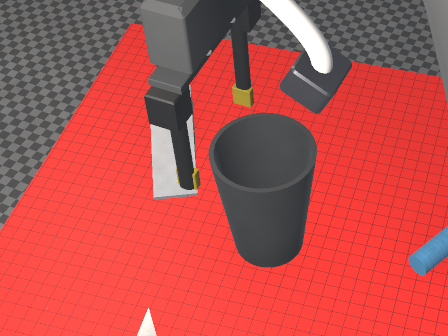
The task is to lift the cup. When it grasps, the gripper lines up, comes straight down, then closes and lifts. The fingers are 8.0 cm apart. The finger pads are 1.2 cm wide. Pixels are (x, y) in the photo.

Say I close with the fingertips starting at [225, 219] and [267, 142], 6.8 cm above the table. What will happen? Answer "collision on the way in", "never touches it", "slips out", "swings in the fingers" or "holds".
holds
